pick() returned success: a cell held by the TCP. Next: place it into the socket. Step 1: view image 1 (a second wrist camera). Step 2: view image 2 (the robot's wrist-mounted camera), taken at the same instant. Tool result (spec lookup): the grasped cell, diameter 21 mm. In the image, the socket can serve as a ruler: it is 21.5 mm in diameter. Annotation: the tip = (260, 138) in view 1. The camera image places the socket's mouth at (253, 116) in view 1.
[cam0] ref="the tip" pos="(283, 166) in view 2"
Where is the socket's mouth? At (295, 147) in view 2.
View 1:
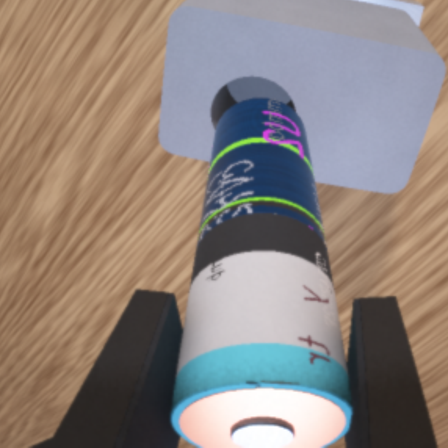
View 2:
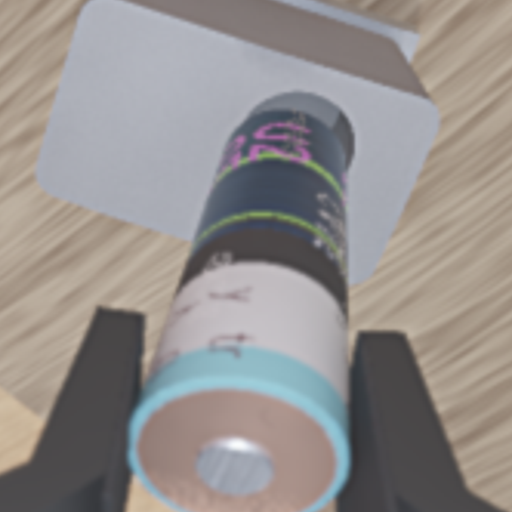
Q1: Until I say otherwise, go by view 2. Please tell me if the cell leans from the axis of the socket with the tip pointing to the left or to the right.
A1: right
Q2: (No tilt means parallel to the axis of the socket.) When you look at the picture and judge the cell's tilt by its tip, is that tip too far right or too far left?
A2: The tip is too far right.
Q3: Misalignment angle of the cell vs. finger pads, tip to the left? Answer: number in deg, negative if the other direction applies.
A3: -5.7
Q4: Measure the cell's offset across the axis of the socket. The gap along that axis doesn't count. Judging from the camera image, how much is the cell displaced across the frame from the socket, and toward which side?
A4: 2.5 mm toward the left
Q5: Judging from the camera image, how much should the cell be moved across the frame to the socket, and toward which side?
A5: 2.5 mm toward the right
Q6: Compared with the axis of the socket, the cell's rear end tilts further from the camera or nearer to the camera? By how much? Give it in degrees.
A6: 0.9° nearer
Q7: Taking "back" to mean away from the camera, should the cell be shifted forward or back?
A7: back
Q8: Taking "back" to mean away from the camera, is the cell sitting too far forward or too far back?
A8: too far forward
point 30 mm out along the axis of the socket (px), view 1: (236, 186)
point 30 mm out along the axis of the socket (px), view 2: (306, 227)
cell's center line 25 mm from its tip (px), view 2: (272, 238)
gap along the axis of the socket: 10.2 mm
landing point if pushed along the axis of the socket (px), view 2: (281, 142)
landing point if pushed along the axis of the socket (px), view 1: (264, 118)
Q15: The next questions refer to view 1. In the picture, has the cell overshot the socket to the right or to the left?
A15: It has overshot to the right.
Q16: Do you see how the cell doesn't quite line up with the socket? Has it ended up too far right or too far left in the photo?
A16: It's ended up too far right.
